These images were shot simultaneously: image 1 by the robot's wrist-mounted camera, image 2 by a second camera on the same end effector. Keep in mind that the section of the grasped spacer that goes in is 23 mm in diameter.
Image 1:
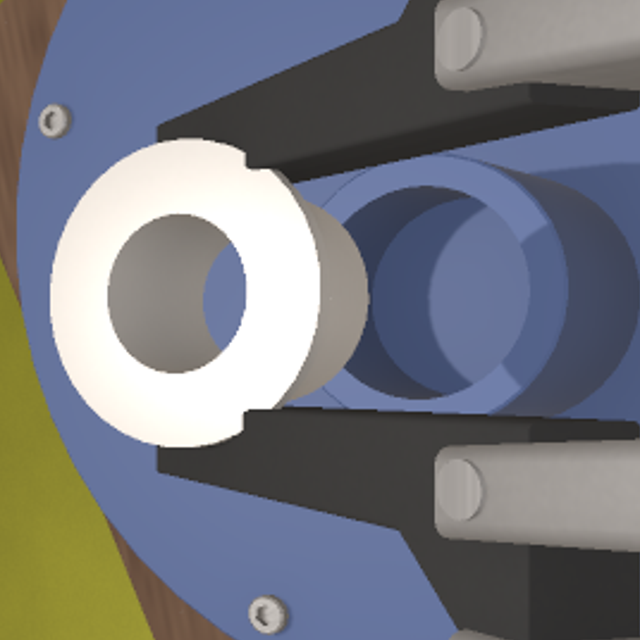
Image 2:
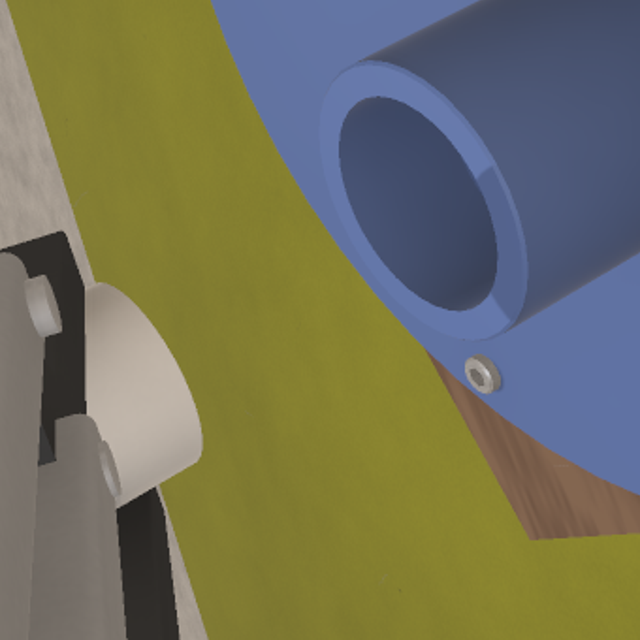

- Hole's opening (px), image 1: [416, 292]
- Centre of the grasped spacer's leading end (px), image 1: [267, 299]
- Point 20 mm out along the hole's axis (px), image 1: [348, 286]
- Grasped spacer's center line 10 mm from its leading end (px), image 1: [220, 296]
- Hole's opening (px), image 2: [414, 205]
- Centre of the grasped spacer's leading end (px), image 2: [142, 374]
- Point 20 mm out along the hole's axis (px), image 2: [280, 278]
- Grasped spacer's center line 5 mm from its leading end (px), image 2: [105, 395]
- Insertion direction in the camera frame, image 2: [0.84, -0.45, 0.30]
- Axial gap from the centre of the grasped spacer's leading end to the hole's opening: 40.0 mm
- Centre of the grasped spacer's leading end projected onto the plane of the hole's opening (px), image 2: [418, 222]
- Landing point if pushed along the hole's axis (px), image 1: [417, 309]
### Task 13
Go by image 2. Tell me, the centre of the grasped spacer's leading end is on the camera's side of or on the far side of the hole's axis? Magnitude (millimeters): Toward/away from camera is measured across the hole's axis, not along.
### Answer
Far side, 0.9 mm
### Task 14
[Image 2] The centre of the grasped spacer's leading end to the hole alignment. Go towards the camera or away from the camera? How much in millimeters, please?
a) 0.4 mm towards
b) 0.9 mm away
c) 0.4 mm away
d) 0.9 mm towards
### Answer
d
